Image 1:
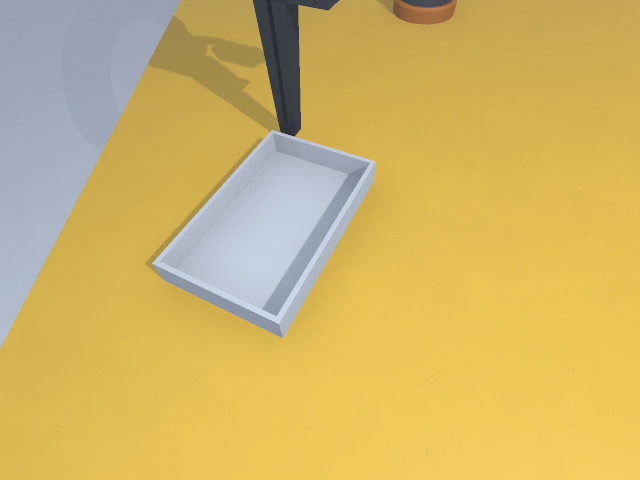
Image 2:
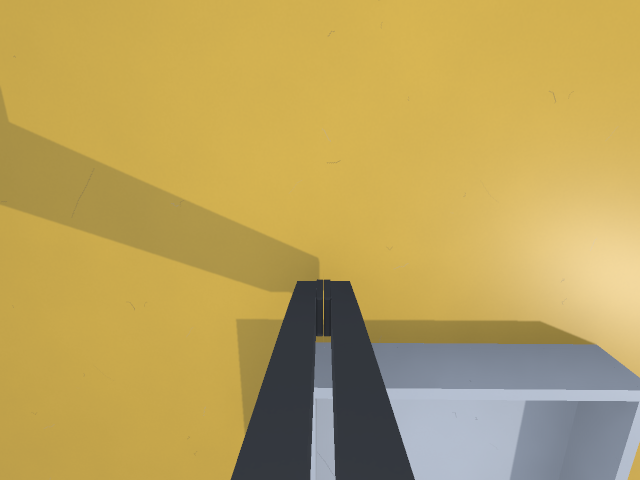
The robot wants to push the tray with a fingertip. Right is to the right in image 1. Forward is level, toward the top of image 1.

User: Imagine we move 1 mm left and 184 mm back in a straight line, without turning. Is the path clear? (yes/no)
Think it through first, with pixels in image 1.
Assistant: Path of the gripper's tip: (290, 131) to (277, 292)
Height above the table: 8 mm to 8 mm
After 18 mm, a finger hits the tray at (276, 131).
Answer: no
